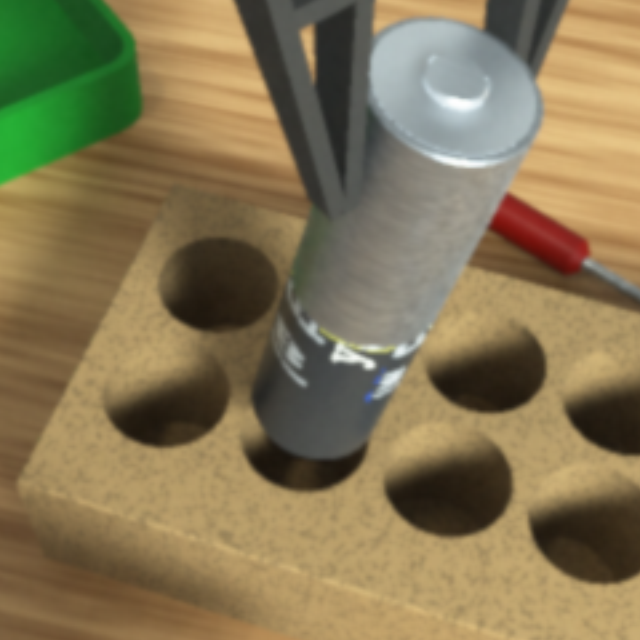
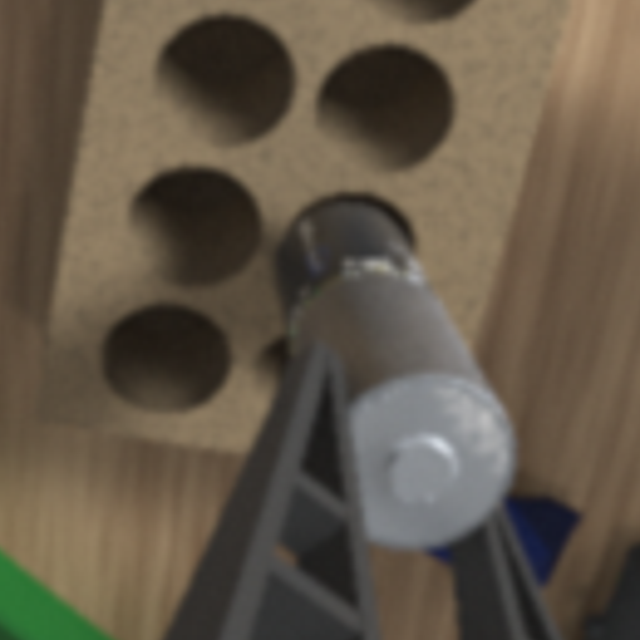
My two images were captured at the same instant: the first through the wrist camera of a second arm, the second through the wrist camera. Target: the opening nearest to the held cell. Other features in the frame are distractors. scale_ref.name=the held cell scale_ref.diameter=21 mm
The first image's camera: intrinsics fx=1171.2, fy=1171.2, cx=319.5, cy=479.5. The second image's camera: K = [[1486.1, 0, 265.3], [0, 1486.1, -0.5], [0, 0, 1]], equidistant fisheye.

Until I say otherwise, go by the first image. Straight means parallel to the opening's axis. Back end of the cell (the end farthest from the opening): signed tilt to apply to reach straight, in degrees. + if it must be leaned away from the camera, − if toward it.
2°

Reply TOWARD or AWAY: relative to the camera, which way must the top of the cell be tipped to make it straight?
AWAY

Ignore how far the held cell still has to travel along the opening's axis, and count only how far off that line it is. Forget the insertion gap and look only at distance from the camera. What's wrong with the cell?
Too far from the camera.

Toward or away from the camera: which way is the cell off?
Away from the camera

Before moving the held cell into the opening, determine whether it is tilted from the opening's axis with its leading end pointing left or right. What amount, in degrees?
left, 11°

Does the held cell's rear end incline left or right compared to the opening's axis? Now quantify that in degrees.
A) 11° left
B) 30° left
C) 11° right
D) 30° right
C
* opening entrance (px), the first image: (304, 435)
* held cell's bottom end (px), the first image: (315, 402)
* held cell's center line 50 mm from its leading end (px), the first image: (402, 203)
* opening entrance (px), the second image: (349, 252)
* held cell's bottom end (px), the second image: (341, 268)
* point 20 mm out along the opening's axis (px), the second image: (362, 317)
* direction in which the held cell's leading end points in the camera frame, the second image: [-0.07, -0.13, 0.99]
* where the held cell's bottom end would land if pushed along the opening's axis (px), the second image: (337, 246)
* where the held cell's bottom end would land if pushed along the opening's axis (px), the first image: (313, 426)
